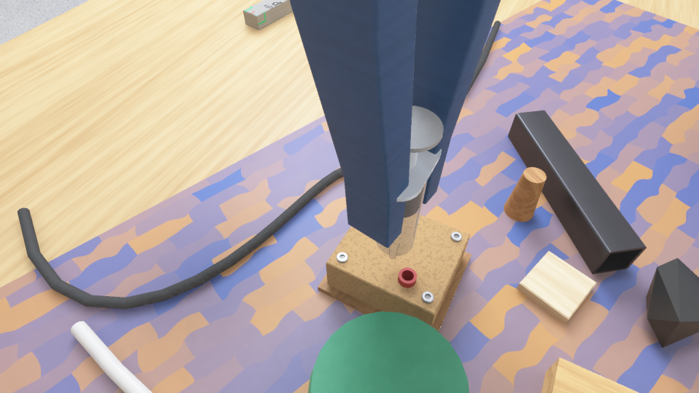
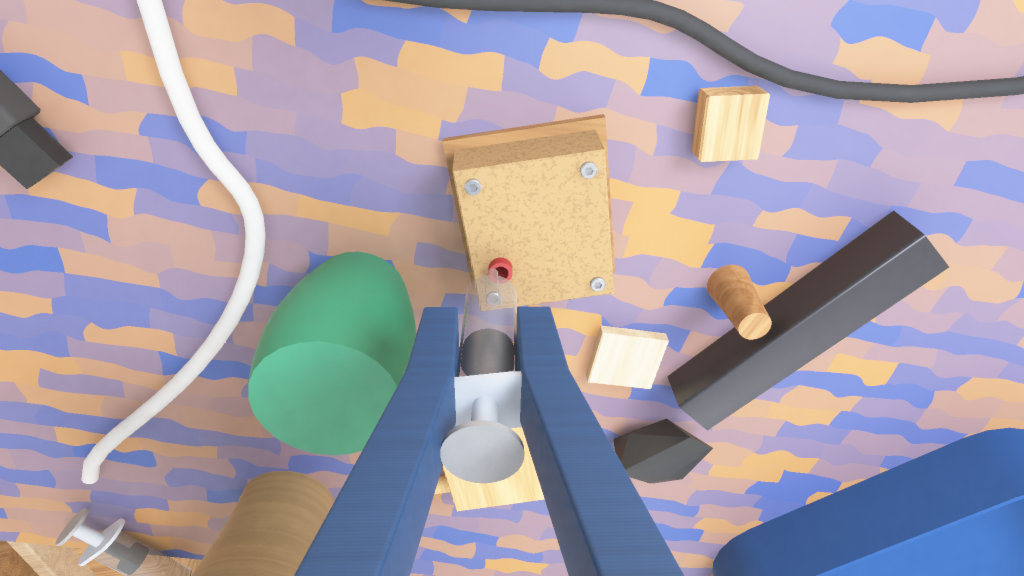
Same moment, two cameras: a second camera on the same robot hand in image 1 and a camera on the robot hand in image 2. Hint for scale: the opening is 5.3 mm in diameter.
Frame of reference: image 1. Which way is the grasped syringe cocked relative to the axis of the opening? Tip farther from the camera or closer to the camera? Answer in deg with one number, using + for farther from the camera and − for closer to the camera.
3
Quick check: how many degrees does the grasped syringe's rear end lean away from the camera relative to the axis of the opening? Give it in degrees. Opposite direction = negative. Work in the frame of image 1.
-3
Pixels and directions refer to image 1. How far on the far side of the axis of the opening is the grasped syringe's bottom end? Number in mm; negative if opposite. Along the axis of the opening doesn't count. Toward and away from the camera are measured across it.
0.7
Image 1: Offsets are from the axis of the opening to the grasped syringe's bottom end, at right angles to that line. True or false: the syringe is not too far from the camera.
False
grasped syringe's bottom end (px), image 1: (392, 256)
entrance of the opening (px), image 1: (407, 275)
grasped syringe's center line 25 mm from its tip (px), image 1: (397, 222)
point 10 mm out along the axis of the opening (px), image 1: (410, 262)
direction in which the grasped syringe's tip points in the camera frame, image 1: [0.00, 0.62, 0.79]
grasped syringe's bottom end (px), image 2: (492, 272)
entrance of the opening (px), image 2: (500, 273)
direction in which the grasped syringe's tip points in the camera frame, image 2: [0.01, -0.56, 0.83]
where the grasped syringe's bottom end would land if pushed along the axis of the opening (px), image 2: (492, 254)
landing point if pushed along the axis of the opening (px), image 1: (390, 270)
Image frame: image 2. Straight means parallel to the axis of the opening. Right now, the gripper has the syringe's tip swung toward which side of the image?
Right
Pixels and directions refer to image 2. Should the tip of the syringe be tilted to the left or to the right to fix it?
The tip should be tilted to the left.
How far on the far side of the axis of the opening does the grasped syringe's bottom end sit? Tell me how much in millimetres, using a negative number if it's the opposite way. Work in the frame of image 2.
-7.2
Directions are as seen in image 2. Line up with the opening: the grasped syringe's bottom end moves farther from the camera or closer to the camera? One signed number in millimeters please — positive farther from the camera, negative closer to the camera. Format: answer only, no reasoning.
7.2
